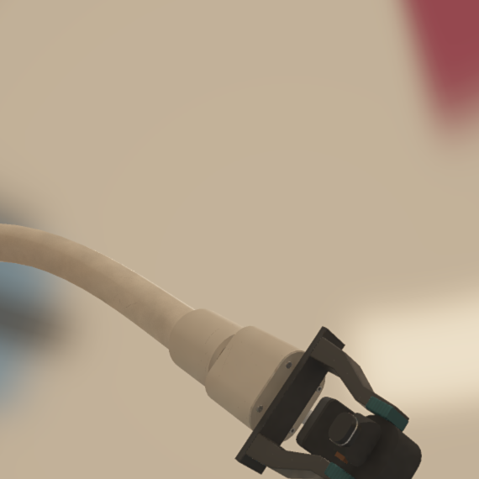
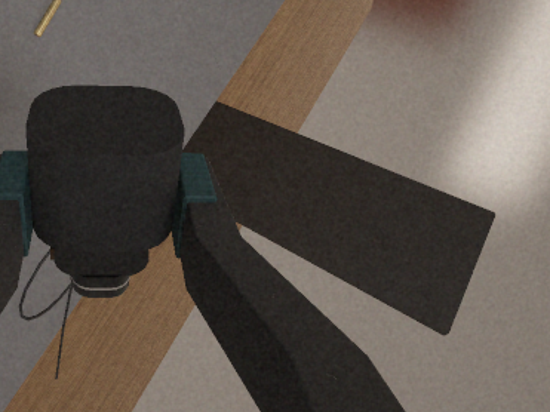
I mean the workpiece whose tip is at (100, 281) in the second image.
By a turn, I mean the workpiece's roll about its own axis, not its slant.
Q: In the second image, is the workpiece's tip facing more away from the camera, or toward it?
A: away
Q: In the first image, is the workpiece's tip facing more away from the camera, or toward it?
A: toward
